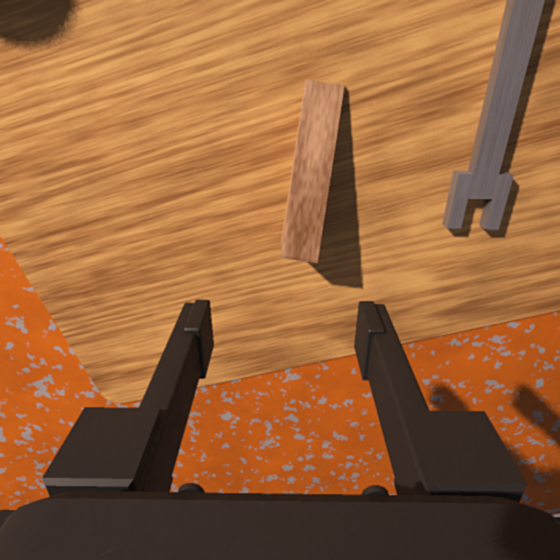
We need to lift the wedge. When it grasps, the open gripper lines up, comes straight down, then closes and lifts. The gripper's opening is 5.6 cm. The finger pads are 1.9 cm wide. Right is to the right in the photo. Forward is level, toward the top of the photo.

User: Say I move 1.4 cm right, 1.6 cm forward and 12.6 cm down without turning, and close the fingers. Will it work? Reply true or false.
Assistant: true

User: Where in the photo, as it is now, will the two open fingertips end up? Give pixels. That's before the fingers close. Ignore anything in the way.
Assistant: (262, 194) and (349, 195)

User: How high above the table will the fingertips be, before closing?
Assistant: 1.8 cm

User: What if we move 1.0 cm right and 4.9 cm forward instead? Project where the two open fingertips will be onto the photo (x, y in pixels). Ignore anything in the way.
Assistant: (230, 201) and (398, 202)

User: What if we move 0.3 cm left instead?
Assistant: (205, 323) and (349, 324)
